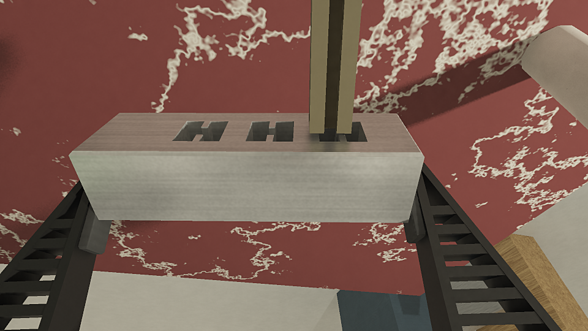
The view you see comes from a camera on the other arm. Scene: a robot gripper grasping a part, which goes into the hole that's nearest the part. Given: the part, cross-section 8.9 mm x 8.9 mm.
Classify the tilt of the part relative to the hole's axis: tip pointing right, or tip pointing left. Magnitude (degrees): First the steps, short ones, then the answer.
Tip at (328, 126)
20 mm back along its center line: (333, 30)
If it were straight, that would be at (334, 32)
The difference has a component of 1.1 px left
At about 5.13 px/mm, that's 1.1 / 5.13 = 0.2 mm
Its rear end leans asin(0.2 / 20) = 1° that way, so its tip points right
Answer: Right, 1°
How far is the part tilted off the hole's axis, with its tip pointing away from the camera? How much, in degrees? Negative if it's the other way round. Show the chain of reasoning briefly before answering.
If it were straight, the part would be seen about 65° from end-on
It's seen about 71° from end-on
Its rear end leans 71 - 65 = 6° farther from the camera, so its tip points closer to the camera
Answer: -6
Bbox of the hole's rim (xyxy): [317, 121, 366, 141]
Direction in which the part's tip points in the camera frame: [0.00, 0.90, 0.45]
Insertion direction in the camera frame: [0.01, 0.84, 0.54]
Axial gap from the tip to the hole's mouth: 0.6 mm
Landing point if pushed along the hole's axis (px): (328, 128)
